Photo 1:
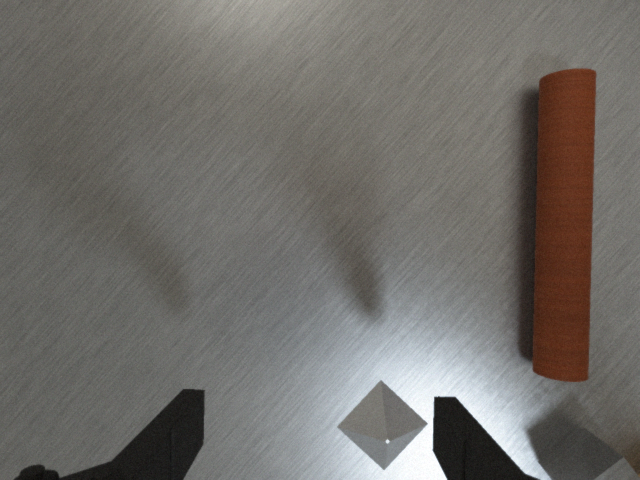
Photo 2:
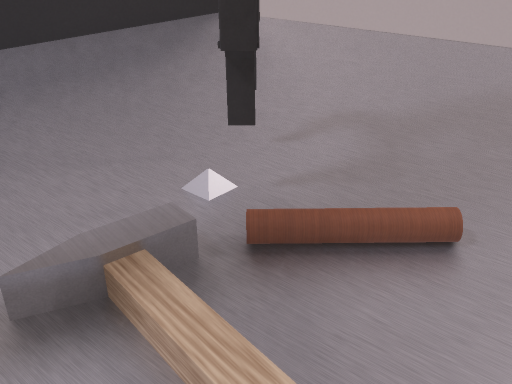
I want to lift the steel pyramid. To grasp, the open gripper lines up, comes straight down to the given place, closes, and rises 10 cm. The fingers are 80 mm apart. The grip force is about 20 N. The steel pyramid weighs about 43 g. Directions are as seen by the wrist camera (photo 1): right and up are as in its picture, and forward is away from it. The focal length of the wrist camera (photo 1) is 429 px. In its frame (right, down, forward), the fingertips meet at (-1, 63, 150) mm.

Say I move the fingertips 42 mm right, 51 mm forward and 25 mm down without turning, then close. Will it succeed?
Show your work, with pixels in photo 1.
Open fingertips: (323, 425) and (494, 430)
Their height above the table: 6 mm
Way in: clear.
The fingers overlap it by 10 mm from their tips.
They meet a corner or a slope.
That's too steep for friction to hold.
Answer: No.
